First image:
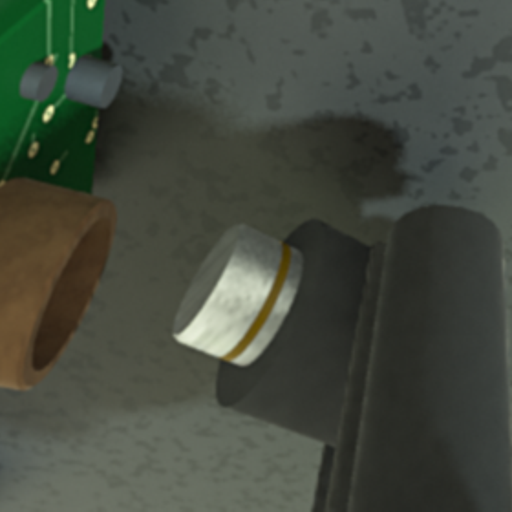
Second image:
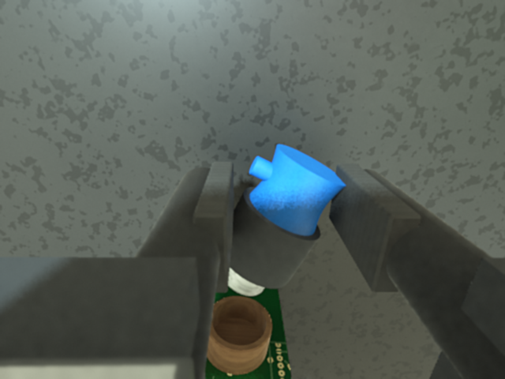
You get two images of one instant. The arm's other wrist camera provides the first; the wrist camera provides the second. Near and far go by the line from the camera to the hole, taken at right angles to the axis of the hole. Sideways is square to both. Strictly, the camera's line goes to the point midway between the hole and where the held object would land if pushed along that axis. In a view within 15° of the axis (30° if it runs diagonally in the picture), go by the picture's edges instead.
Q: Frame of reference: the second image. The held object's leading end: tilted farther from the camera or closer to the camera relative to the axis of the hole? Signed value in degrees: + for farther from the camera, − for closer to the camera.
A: -2

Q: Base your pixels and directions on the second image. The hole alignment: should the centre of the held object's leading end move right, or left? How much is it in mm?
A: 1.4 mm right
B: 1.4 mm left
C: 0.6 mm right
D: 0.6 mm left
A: A

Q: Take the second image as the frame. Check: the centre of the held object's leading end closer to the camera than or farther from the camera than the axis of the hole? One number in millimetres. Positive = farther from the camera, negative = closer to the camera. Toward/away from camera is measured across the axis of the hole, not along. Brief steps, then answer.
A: The second image: leading end at (241, 277), hole at (239, 320)
The first image: leading end at (206, 277), hole at (75, 290)
Let g be the gap along the axis, d the offset away from the second image's camera, and s the offset to the right in the second image
s ≈ -1.4 mm
In the second image it looks 12.1 mm out along the axis: 0.66 g + 0.75 d + 0.01 s = 12.1
In the first image it looks 13.1 mm out along the axis: 0.97 g + 0.13 d + 0.18 s = 13.1
Solving: g = 13.2 mm, d = 4.6 mm
Final answer: +4.6

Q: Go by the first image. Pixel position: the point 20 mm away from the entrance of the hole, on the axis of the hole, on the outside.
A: (249, 327)

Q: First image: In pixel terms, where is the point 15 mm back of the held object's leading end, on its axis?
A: (309, 323)

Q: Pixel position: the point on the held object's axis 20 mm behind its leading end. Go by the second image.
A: (272, 227)

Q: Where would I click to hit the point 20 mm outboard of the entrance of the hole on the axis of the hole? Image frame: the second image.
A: (247, 270)

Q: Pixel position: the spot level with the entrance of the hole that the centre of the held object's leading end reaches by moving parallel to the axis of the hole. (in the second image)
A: (237, 308)

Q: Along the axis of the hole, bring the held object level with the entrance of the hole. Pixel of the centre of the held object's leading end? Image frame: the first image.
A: (95, 252)
